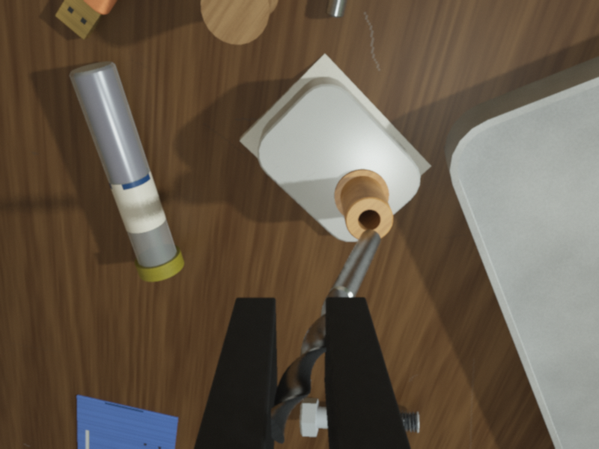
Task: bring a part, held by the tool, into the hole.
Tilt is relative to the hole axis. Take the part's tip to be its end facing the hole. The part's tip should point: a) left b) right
a

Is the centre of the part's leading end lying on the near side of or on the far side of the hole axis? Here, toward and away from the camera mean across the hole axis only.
far side

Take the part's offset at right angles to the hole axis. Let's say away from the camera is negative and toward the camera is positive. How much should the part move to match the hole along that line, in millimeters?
+3.0 mm
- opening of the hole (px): x=369, y=220
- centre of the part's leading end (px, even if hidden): x=370, y=238
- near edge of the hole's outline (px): x=366, y=210
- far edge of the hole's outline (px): x=372, y=230
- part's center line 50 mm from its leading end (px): x=326, y=324
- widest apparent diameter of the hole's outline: 23 px
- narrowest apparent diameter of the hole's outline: 21 px
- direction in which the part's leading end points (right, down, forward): [0.30, -0.36, 0.88]
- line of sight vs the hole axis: 23 degrees
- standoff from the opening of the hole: 6.7 mm
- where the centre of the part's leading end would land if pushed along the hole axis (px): x=368, y=229
